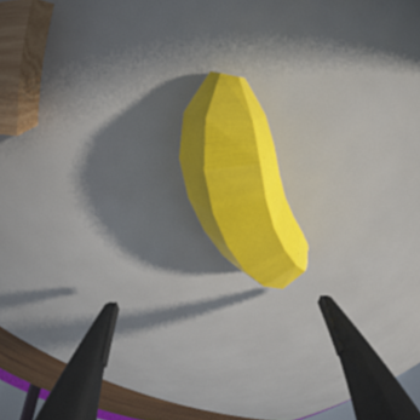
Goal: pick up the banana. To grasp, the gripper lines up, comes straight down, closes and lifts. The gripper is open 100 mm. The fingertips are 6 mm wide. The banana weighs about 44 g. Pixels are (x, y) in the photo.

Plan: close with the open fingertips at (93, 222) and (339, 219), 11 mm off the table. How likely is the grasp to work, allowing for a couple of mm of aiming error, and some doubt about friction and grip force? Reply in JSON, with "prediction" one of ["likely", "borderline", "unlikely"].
{"prediction": "likely"}
